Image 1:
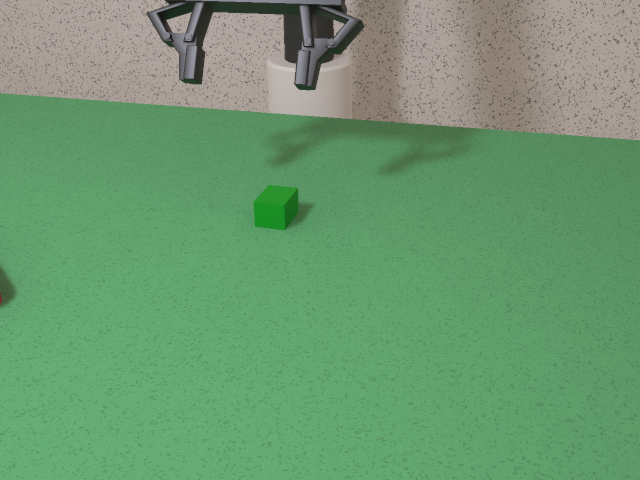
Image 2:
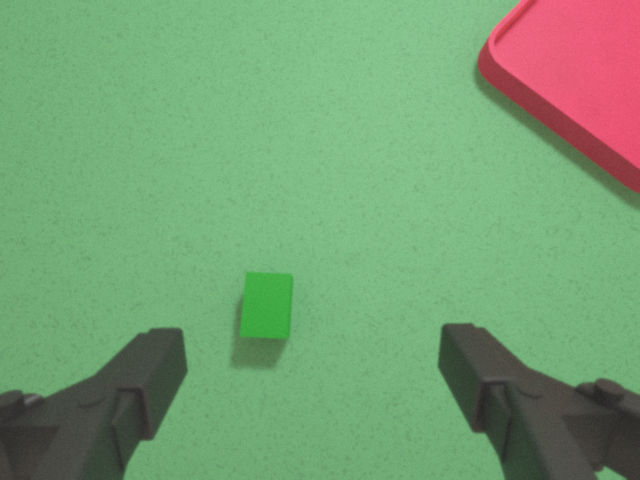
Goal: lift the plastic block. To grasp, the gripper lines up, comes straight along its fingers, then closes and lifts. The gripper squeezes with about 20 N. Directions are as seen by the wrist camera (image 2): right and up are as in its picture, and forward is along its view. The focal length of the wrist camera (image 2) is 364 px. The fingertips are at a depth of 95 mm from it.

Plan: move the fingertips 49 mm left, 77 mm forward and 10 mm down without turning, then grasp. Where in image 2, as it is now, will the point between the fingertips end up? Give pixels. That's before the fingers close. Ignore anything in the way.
[212, 321]

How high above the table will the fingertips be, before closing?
9 mm

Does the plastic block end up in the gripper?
No.

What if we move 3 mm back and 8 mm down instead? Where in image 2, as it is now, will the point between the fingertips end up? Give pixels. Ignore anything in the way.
[313, 382]

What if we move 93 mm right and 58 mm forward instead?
[537, 307]
